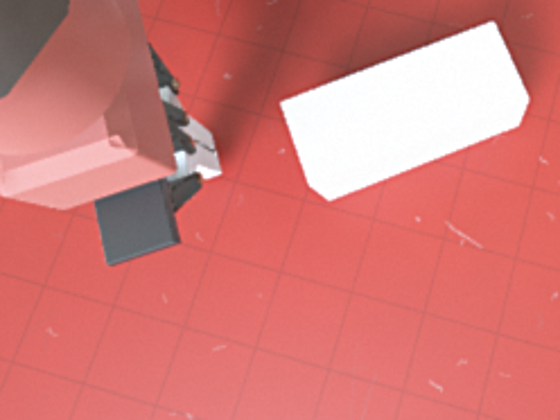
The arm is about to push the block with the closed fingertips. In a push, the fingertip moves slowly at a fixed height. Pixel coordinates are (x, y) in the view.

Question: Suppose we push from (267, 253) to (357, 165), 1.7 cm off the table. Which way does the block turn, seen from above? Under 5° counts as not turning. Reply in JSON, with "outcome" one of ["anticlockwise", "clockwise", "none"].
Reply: {"outcome": "none"}
